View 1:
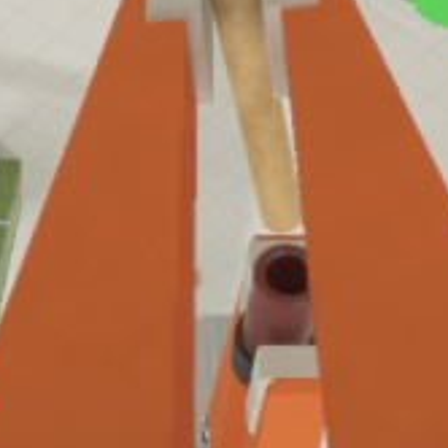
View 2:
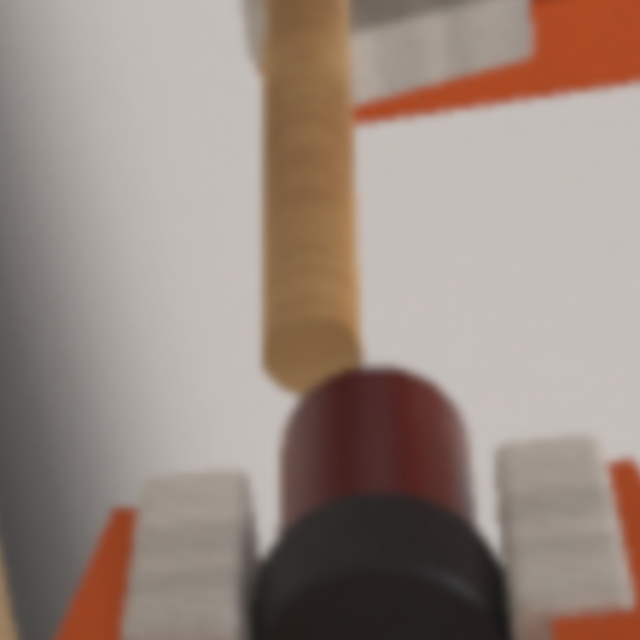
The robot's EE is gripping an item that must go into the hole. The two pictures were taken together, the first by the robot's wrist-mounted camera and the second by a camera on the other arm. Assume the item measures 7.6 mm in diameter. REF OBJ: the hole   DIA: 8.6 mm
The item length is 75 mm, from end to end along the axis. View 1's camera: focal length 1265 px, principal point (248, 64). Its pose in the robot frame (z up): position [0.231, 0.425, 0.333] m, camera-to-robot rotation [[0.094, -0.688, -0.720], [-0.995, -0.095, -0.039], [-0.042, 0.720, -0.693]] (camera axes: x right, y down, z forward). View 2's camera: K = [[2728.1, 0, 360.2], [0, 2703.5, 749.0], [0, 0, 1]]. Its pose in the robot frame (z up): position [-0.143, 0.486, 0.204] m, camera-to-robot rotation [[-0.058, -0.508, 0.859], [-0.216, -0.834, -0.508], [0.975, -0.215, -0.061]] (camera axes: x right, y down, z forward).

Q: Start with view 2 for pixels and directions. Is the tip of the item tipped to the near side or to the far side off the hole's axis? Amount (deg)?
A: Far side, 13°
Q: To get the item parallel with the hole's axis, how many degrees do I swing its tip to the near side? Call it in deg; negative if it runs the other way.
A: 13
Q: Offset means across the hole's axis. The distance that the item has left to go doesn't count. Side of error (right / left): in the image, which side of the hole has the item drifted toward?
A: Left
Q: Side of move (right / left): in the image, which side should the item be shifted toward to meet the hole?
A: Right
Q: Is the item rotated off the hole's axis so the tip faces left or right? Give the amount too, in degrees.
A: Right, 1°
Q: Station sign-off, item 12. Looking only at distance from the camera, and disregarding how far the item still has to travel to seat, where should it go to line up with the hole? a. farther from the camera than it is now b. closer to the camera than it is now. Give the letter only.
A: a
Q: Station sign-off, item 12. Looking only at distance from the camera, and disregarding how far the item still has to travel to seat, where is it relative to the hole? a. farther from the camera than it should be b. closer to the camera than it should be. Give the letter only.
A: b
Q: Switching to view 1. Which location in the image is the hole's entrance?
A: (289, 273)
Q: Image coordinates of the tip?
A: (282, 215)
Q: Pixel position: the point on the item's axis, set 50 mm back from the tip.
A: (244, 36)
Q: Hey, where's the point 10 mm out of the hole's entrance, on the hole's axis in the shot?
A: (295, 243)
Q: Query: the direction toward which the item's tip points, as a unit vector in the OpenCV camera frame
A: [0.13, 0.63, 0.77]
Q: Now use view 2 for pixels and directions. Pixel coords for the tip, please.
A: (312, 356)
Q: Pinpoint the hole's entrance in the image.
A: (375, 450)
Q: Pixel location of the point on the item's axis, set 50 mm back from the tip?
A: (306, 24)
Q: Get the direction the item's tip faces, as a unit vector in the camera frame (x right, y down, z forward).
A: [0.02, 0.70, -0.72]
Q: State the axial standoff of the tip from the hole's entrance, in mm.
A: 12.6 mm
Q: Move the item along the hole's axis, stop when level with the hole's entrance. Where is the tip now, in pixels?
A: (311, 426)
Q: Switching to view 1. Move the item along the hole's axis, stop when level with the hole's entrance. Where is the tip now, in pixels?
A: (274, 253)
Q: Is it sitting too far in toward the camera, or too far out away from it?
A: Too far out away from it
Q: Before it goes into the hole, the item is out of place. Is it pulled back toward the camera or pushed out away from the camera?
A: Pushed out
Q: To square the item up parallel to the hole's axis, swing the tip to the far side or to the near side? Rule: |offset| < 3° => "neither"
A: Near side
